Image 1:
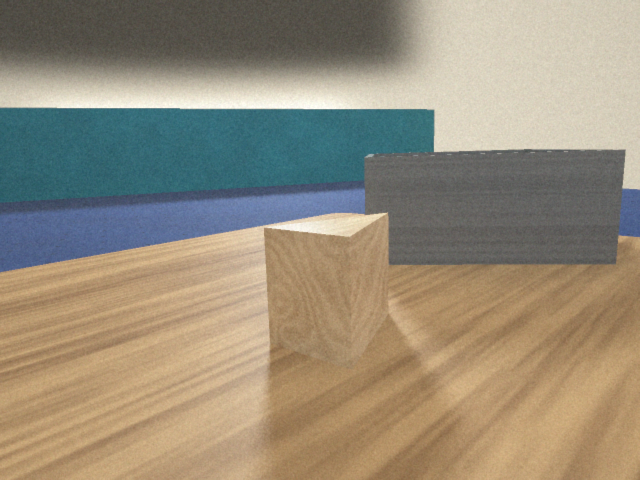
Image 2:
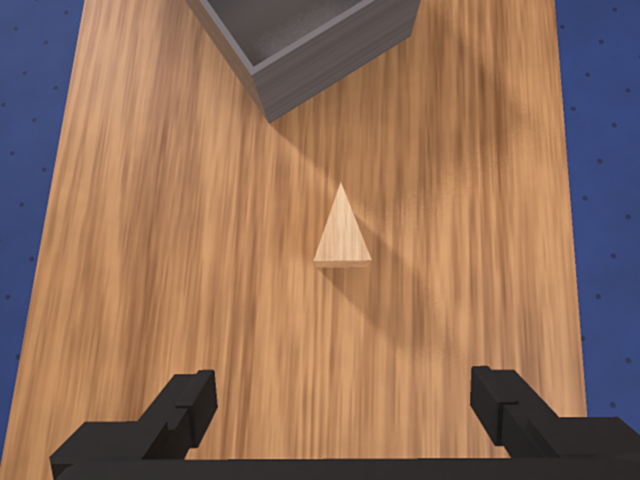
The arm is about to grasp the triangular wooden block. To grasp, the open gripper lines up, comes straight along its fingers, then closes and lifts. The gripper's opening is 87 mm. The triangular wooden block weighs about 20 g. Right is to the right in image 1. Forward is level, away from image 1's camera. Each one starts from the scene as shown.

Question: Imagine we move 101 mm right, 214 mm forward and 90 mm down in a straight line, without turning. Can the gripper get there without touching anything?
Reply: No.

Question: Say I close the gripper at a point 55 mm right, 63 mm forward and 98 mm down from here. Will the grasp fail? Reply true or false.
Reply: false

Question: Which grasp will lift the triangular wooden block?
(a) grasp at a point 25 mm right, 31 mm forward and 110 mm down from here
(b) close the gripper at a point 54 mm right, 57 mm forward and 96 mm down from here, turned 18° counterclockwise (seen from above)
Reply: (b)
